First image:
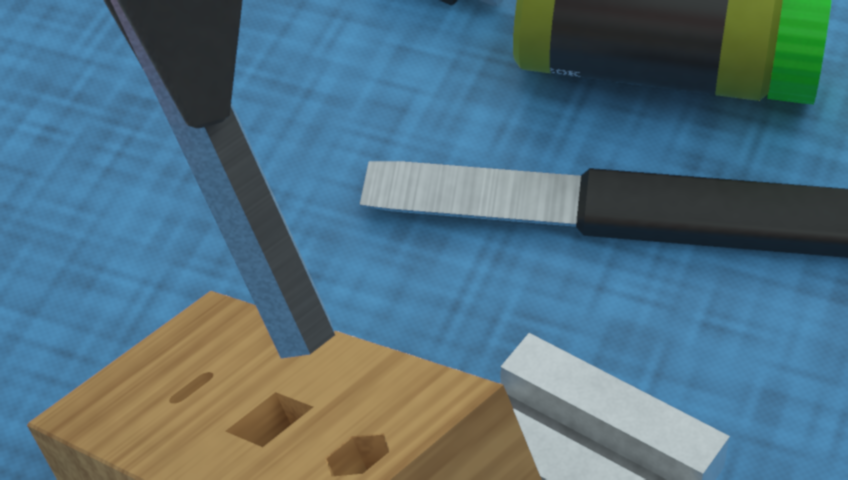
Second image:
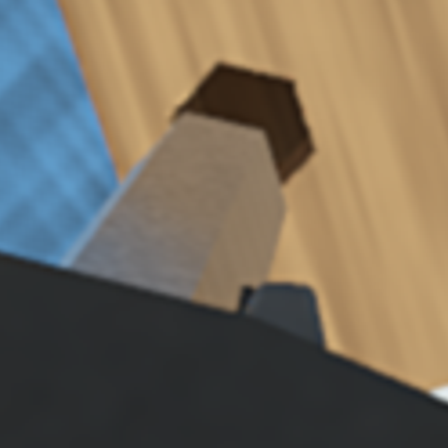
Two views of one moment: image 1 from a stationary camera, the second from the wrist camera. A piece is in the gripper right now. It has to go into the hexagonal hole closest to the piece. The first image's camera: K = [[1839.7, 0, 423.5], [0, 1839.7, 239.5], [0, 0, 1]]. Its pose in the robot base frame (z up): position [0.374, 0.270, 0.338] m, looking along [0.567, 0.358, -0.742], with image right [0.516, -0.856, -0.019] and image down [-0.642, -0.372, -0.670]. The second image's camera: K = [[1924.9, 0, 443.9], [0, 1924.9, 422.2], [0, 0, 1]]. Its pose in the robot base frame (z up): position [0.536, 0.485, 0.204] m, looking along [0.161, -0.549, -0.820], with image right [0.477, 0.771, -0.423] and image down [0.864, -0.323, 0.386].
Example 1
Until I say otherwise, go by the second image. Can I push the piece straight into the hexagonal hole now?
Yes. It's lined up and straight, so slide it straight in.
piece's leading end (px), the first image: (306, 339)
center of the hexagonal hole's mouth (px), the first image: (357, 454)
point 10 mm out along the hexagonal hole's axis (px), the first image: (337, 411)
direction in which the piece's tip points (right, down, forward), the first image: [0.35, 0.83, 0.43]
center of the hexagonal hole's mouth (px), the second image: (242, 134)
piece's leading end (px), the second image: (209, 189)
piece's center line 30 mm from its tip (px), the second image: (165, 276)
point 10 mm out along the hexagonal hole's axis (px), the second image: (232, 152)
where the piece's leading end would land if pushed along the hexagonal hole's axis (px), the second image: (238, 136)
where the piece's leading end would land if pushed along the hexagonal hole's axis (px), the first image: (358, 454)

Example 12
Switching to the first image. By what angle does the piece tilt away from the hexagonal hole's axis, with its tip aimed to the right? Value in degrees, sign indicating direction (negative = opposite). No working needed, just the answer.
0

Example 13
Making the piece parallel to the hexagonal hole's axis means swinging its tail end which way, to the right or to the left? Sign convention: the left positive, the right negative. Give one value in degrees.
0

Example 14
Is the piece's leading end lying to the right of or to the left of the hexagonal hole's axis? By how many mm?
right, 0.3 mm
